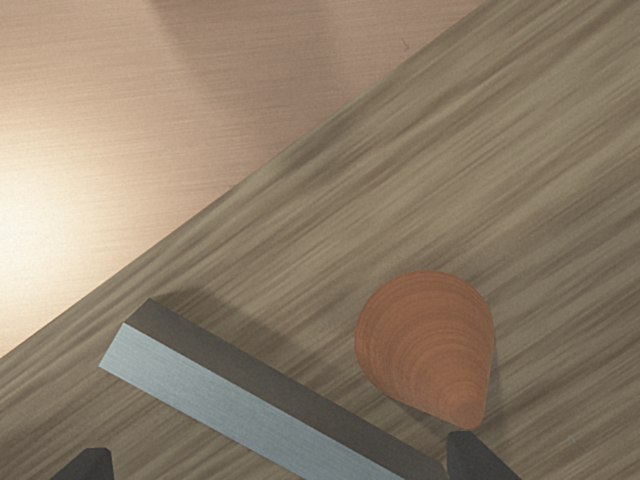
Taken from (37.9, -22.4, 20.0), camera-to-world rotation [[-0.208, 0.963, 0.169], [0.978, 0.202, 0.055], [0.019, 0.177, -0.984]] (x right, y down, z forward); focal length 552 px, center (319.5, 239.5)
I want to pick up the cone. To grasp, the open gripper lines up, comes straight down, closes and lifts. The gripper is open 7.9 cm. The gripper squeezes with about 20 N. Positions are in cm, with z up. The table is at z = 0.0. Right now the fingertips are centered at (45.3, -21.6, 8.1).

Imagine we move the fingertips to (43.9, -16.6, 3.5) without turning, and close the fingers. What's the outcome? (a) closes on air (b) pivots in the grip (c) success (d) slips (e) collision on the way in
c

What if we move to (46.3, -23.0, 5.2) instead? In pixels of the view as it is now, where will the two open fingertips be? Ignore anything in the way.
(92, 431) and (364, 419)
